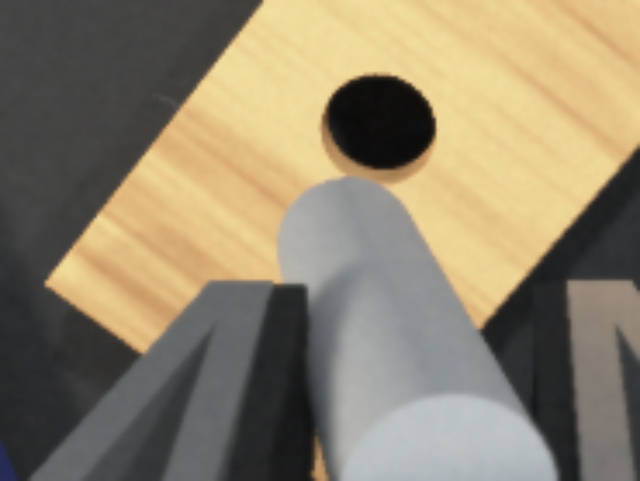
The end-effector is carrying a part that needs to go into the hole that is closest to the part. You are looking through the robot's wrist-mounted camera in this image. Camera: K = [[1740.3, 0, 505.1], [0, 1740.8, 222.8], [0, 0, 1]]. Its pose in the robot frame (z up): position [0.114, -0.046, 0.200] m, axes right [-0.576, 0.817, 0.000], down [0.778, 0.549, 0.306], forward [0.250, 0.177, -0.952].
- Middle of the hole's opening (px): (378, 130)
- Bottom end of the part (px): (347, 245)
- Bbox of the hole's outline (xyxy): [320, 73, 436, 185]
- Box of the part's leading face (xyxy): [276, 176, 416, 313]
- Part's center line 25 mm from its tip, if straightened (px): (317, 354)
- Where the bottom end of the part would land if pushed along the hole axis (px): (378, 130)
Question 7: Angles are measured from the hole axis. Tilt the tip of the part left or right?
Right
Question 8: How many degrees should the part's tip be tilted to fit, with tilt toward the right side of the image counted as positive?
9°
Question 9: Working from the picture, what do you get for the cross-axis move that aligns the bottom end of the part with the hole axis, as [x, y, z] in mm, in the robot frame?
[0.0, 0.0, 0.0]
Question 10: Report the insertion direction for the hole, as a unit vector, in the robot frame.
[0.00, 0.00, -1.00]
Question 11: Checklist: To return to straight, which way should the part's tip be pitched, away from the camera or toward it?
The tip should be pitched 7° toward the camera.
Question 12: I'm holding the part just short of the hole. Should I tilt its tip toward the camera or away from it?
Toward the camera.
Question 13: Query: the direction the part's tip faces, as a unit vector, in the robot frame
[0.17, -0.10, -0.98]
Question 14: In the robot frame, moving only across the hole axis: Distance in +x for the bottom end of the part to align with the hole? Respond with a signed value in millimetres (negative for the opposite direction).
0.0
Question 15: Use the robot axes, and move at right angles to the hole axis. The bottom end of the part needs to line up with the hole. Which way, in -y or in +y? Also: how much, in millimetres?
0.0 mm
